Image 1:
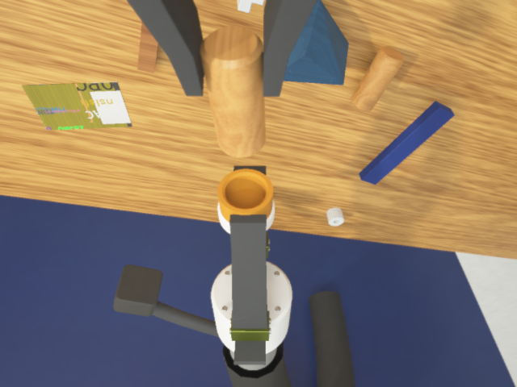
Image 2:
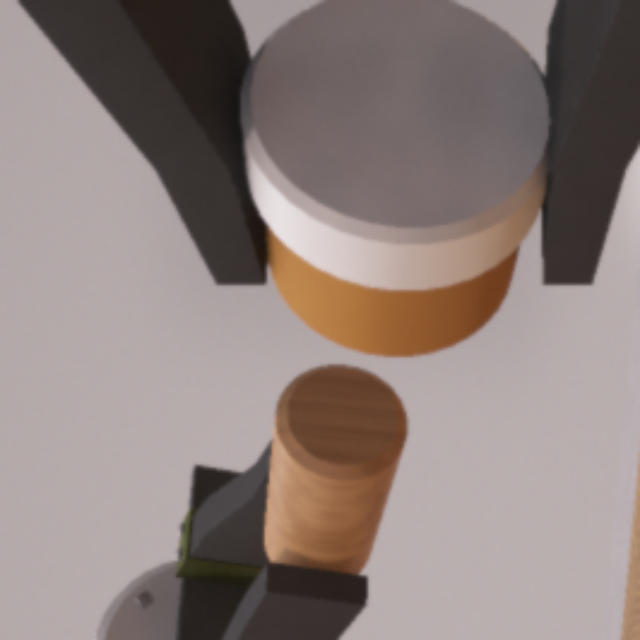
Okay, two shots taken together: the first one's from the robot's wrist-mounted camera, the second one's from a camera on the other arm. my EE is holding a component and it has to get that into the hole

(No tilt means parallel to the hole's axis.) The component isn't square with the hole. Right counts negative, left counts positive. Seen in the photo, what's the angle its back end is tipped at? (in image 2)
5°

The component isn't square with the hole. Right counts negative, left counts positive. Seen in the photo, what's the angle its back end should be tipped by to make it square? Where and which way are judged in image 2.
-5°

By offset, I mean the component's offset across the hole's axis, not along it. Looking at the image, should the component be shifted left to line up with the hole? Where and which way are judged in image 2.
No

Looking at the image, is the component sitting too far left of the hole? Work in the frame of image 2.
Yes

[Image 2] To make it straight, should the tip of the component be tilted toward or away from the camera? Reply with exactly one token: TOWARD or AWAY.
TOWARD
